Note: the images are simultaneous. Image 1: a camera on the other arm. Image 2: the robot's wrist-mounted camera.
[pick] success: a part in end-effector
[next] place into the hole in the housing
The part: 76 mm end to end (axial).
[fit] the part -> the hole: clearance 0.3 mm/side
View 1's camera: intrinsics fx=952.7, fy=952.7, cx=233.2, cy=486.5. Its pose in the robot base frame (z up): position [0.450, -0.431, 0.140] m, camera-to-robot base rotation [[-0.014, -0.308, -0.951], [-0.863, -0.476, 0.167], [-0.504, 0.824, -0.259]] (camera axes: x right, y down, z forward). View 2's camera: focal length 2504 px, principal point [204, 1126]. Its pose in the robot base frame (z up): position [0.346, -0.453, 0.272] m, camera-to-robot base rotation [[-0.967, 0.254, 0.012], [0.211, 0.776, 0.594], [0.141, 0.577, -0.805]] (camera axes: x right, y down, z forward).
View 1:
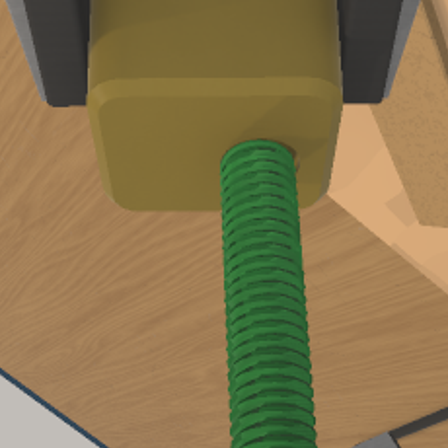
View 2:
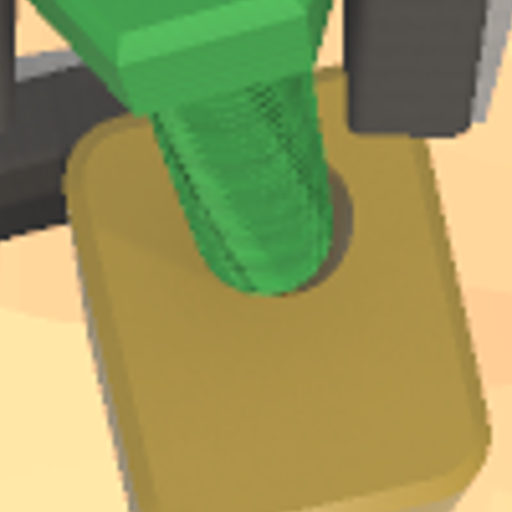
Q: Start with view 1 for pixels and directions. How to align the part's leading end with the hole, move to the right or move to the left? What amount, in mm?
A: right, 0.5 mm
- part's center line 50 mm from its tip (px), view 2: [212, 25]
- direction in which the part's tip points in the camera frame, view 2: [0.09, -0.09, 0.99]
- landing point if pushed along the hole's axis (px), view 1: [256, 158]
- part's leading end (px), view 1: [257, 165]
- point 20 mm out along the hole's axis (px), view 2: [290, 149]
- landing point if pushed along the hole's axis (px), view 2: [264, 230]
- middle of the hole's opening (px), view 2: [279, 219]
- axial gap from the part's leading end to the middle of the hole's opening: 1.1 mm
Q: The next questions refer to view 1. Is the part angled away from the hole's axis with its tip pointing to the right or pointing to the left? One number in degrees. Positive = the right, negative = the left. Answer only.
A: -1
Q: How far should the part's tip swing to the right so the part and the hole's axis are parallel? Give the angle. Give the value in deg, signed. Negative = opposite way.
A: 1
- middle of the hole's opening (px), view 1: [260, 164]
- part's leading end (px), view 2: [264, 226]
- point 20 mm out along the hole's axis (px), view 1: [263, 276]
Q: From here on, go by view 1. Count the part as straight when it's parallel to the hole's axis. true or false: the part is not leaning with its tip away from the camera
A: false
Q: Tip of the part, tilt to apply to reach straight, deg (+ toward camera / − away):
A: 6°
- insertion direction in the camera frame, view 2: [-0.01, -0.09, 1.00]
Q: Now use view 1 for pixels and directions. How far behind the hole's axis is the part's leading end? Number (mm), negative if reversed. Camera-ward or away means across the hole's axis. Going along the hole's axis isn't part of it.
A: -1.5
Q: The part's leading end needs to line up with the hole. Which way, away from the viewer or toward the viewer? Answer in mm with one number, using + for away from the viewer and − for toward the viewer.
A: 1.5
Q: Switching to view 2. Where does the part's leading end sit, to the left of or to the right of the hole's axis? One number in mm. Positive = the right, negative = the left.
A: -1.3
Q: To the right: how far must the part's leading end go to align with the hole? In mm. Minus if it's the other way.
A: 1.3
